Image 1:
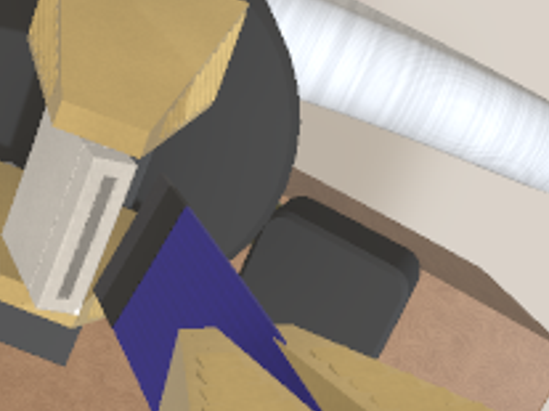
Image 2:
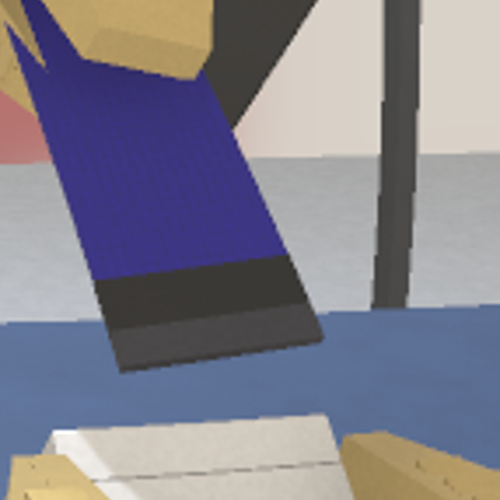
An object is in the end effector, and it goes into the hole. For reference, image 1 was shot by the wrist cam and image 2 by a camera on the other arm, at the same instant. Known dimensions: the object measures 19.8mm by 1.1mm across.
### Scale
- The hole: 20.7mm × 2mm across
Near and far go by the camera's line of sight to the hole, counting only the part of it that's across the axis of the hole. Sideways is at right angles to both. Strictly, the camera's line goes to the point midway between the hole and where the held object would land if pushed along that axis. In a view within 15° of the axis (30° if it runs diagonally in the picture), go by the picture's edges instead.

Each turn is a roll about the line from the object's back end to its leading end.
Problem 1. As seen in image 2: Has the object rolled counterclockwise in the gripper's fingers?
yes
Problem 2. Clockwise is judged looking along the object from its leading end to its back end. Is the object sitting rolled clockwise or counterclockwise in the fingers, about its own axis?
counterclockwise
